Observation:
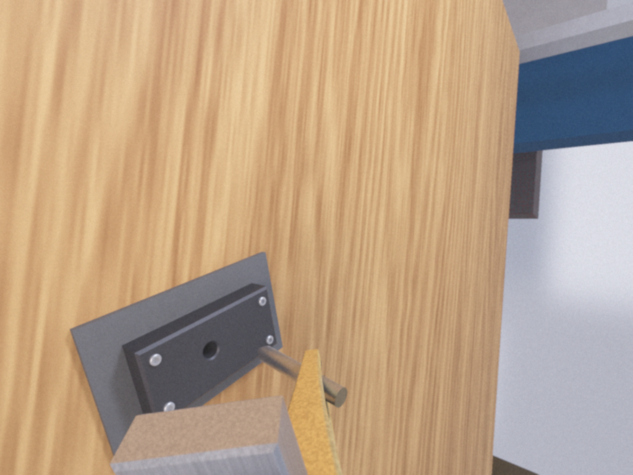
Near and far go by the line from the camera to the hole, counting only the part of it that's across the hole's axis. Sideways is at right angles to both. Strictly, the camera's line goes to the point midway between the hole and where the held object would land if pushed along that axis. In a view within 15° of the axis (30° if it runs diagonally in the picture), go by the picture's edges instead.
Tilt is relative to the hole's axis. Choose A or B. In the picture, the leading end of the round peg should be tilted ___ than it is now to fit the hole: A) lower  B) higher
A
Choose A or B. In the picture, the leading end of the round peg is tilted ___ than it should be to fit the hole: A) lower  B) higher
B
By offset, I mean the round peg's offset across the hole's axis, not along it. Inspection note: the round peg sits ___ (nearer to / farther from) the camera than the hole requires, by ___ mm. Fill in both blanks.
Farther from, 3.2 mm
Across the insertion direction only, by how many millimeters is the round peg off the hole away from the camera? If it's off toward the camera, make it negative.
+3.2 mm
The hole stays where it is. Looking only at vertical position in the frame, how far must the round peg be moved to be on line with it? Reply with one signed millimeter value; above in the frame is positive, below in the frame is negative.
-7.2 mm
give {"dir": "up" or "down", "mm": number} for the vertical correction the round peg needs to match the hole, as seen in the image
{"dir": "down", "mm": 7.2}
